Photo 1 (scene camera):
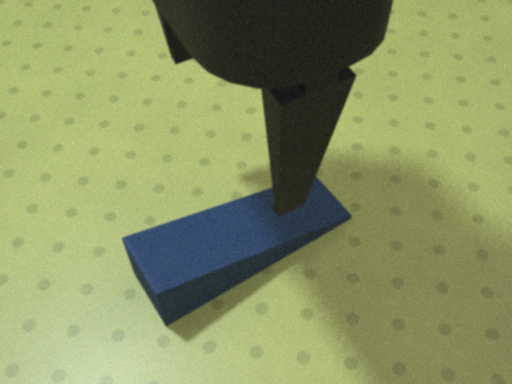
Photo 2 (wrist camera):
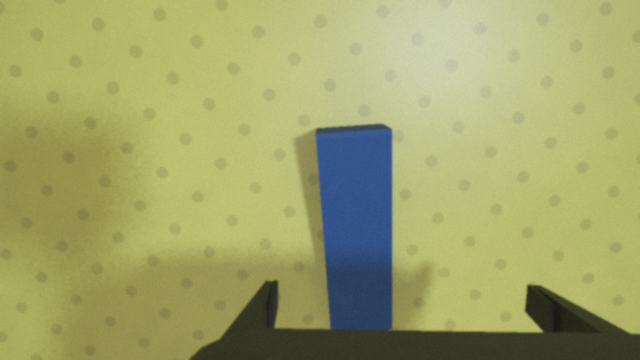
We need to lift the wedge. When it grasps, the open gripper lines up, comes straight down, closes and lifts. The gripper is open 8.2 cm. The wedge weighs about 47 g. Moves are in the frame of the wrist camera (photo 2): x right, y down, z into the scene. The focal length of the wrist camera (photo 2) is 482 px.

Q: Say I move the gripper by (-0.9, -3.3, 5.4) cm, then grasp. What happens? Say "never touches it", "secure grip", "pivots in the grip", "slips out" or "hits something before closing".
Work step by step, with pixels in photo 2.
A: Open fingertips: (269, 189) and (453, 192)
Their height above the table: 1.3 cm
Way in: clear.
The fingers overlap it by 1.2 cm from their tips.
Width at the pads: 3.0 cm
Once gripped, the pads press on it head-on.
Weight: about 47 g
Center of mass: (355, 208), 0.8 cm horizontally from the middle of where it's gripped
The pads can hold that.
Answer: secure grip

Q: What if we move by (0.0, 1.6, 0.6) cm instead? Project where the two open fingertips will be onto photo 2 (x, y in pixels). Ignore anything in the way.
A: (279, 334) and (517, 338)

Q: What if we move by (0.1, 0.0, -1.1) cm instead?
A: (277, 302) and (542, 306)
